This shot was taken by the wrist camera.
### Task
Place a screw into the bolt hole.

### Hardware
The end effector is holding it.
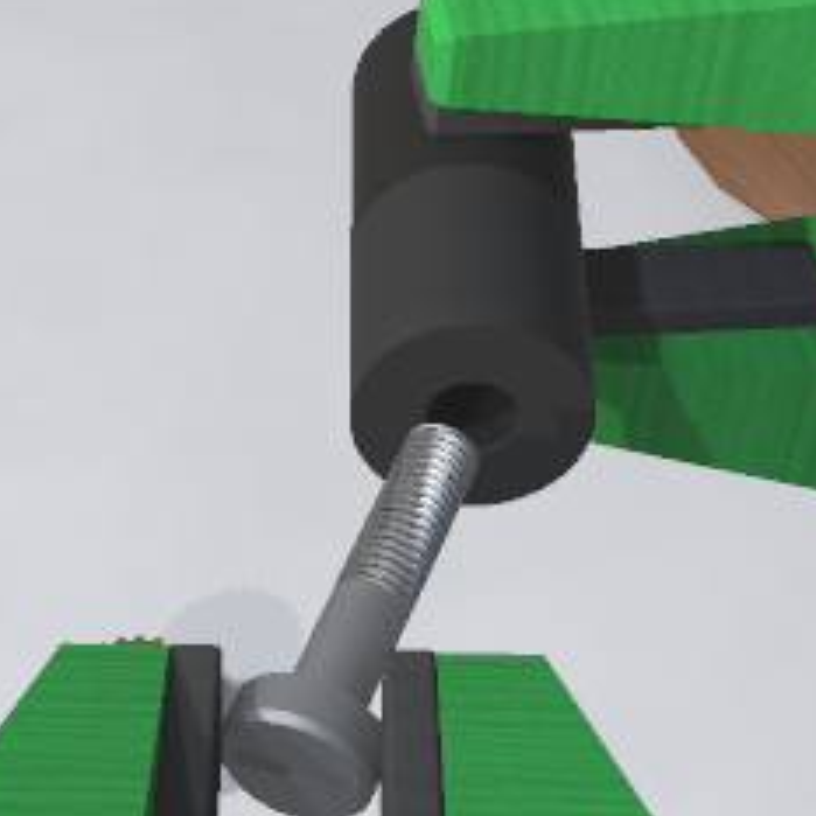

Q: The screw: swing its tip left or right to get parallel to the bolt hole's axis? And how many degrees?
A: left, 20°

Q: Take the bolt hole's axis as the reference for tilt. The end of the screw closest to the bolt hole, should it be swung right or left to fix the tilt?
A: It should be swung left.

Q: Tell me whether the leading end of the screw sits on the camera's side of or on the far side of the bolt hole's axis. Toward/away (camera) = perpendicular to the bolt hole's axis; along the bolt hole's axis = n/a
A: camera's side

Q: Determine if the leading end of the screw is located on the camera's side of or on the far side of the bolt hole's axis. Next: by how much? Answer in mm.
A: camera's side, 11.0 mm

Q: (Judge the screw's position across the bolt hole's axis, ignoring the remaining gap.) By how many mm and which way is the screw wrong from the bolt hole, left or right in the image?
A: 1.6 mm left

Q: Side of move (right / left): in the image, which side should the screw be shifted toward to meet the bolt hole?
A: Right
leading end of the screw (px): [443, 450]
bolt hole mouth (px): [472, 419]
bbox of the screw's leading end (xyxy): [405, 420, 480, 479]
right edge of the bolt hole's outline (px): [521, 417]
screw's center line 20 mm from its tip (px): [303, 747]
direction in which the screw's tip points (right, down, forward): [0.34, -0.73, 0.59]

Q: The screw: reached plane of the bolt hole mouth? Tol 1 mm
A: no
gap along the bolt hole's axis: 14.0 mm
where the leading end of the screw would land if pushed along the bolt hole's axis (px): [438, 269]
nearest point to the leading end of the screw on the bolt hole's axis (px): [479, 599]
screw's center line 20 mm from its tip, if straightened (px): [451, 758]
